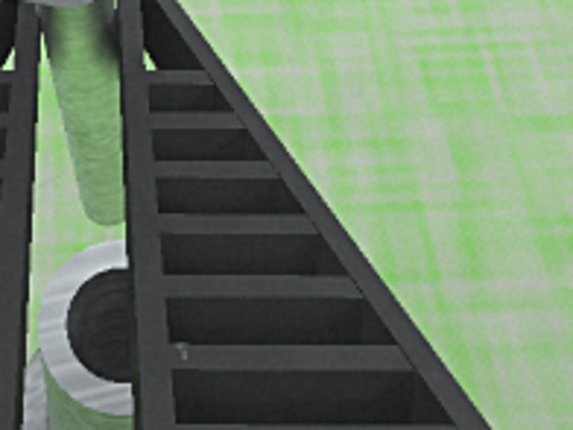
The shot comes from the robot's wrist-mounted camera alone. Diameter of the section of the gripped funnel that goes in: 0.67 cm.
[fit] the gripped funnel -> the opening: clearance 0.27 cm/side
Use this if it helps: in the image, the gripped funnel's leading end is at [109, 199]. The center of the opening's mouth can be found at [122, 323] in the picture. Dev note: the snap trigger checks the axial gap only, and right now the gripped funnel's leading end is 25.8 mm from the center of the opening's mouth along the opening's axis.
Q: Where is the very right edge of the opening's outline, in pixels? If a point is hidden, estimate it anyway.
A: [178, 320]
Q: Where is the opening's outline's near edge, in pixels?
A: [125, 383]
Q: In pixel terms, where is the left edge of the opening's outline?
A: [66, 326]
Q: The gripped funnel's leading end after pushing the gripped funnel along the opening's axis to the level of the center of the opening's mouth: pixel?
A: [116, 323]
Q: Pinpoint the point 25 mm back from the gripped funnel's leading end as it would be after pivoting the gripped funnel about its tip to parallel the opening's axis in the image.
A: [101, 45]
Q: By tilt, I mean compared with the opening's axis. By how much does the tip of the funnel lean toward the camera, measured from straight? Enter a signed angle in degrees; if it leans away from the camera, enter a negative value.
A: 3°
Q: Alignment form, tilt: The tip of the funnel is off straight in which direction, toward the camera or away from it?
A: The tip is off straight by 3° toward the camera.
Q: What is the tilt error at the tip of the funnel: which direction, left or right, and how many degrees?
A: Right, 4°
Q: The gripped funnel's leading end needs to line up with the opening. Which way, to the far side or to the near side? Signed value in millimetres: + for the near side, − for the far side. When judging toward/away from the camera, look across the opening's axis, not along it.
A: 0
